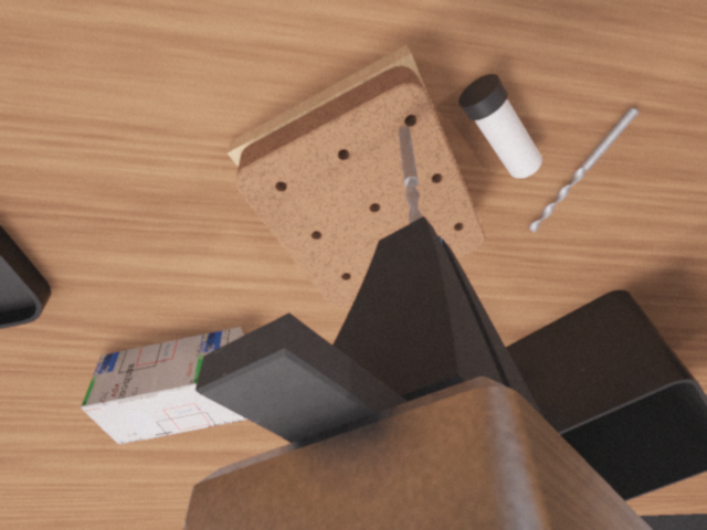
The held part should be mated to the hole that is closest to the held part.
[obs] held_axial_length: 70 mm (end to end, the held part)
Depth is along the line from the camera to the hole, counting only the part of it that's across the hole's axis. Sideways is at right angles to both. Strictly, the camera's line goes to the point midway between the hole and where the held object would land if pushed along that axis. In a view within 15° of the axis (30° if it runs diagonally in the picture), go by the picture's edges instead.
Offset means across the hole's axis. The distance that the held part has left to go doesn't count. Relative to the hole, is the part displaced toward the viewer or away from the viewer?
Away from the viewer

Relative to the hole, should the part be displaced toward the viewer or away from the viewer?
Toward the viewer

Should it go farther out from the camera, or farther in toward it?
Farther in toward the camera, 1 mm.

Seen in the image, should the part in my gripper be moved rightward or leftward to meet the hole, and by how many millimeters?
Rightward, 4 mm

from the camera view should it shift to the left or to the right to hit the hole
to the right

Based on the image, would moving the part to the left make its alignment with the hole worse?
Yes

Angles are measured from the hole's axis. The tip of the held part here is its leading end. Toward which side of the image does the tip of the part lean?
Right

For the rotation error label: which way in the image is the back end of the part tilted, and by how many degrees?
Left, 7°

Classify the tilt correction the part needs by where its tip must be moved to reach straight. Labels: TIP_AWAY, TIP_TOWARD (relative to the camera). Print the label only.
TIP_AWAY

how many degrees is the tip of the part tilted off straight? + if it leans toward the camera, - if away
+2°
